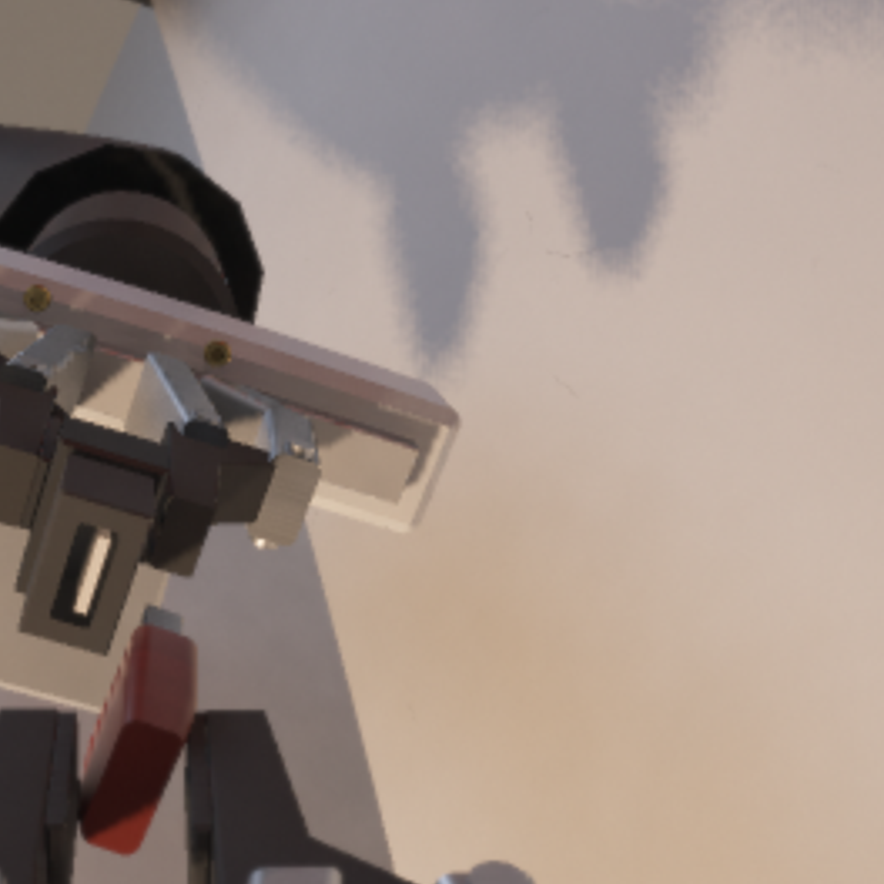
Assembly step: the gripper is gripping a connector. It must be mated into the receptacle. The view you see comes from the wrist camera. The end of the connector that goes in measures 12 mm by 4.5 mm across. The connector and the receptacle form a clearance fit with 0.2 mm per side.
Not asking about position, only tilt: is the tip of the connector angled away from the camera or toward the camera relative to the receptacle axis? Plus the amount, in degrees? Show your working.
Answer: If it were straight, the connector would be seen about 28° from end-on
It's seen about 23° from end-on
Its back end leans 28 - 23 = 5° toward the camera, so its tip points away from the camera
So: Away, 5°
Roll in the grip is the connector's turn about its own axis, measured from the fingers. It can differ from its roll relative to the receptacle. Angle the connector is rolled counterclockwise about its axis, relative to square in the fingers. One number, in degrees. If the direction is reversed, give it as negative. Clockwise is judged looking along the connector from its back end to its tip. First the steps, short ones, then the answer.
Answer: Across its tip, its midline runs from (129, 648) to (166, 661)
Square in the fingers, that would run from (128, 654) to (167, 655)
So it's rolled about 20° clockwise
So: -20
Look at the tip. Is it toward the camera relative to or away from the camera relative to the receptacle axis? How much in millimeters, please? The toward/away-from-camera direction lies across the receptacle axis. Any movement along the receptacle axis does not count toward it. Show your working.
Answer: Tip at (147, 654), receptacle at (84, 576)
Gap along the axis ≈ 1.2 mm
Pushed straight in, it lands at (147, 649)
Its miss has a component of 69.3 px away from the camera
Scale that way ≈ 7.89 px/mm
Offset = 69.3 / 7.89 = 8.8 mm
So: Away, 8.8 mm
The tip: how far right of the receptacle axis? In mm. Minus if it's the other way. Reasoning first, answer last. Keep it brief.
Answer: Tip at (147, 654), receptacle at (84, 576)
Gap along the axis ≈ 1.2 mm
Pushed straight in, it lands at (147, 649)
Its miss has a component of 67.6 px right
Scale that way ≈ 8.78 px/mm
Offset = 67.6 / 8.78 = 7.7 mm
So: 7.7
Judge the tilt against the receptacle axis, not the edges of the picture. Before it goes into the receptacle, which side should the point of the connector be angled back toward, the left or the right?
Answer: It should be angled back toward the left.
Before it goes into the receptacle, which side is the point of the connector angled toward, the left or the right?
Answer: It's angled toward the right.
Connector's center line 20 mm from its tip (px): (137, 733)
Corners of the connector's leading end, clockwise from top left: (147, 602), (184, 615), (148, 705), (111, 692)
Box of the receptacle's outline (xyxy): [48, 521, 121, 629]
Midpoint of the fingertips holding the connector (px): (132, 753)
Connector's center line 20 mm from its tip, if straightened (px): (147, 748)
